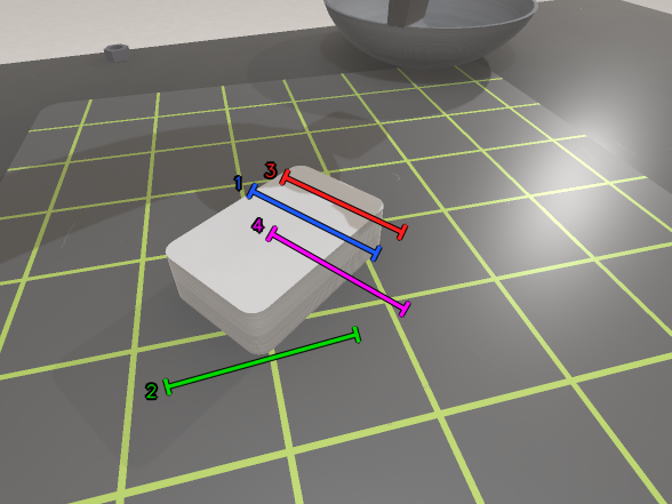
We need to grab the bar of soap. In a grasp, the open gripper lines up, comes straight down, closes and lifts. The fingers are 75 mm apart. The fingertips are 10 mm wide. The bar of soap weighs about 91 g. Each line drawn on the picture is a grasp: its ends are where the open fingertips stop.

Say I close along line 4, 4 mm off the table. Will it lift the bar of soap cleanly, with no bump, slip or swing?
No
